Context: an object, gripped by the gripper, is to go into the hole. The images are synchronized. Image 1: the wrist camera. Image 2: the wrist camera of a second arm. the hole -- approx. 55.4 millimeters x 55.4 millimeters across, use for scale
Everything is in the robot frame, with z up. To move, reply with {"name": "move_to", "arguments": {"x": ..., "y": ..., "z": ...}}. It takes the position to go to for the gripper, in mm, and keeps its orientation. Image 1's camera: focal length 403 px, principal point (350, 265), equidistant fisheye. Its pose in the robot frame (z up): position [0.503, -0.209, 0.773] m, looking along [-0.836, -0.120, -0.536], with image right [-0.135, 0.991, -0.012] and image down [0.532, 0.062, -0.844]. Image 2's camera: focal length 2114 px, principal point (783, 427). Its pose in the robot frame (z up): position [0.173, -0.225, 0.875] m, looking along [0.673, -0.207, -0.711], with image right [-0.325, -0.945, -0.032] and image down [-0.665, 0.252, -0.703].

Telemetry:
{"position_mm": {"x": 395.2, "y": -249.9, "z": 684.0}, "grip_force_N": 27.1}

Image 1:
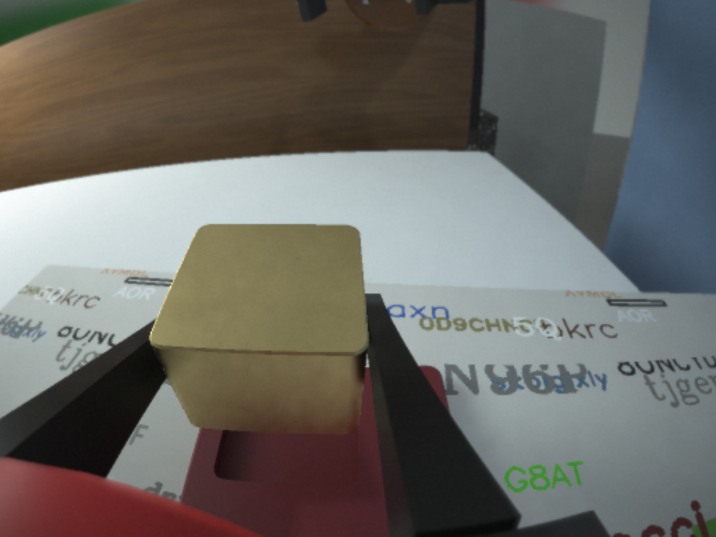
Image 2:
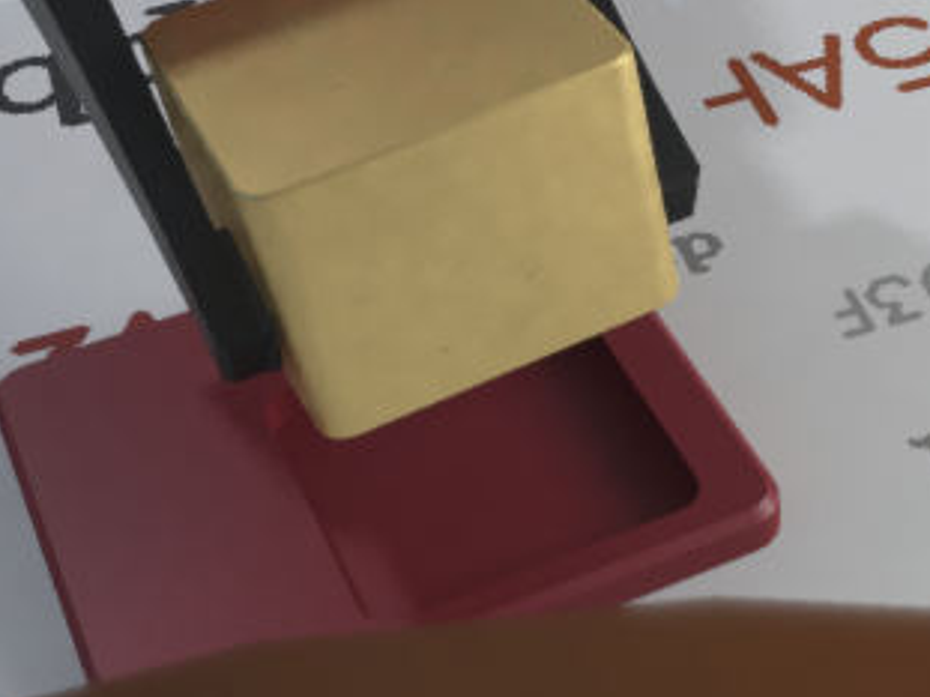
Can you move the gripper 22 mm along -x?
{"name": "move_to", "arguments": {"x": 373.2, "y": -249.9, "z": 684.0}}

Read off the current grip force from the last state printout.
27.1 N

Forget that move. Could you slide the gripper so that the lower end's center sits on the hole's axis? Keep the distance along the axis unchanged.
{"name": "move_to", "arguments": {"x": 395.4, "y": -250.0, "z": 684.0}}
